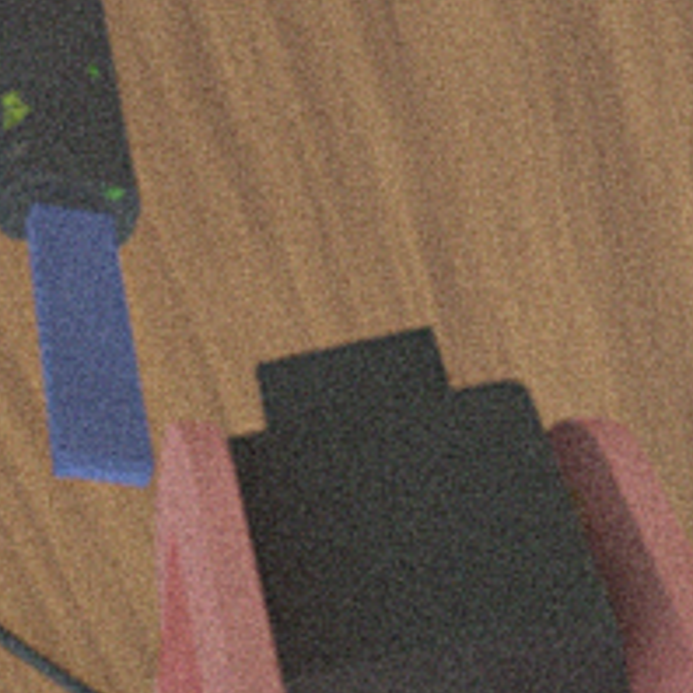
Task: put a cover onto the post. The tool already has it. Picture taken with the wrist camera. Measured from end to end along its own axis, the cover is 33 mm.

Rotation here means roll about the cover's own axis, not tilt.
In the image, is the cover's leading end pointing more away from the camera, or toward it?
away

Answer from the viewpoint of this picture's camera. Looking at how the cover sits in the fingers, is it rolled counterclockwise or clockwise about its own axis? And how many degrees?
18° counterclockwise
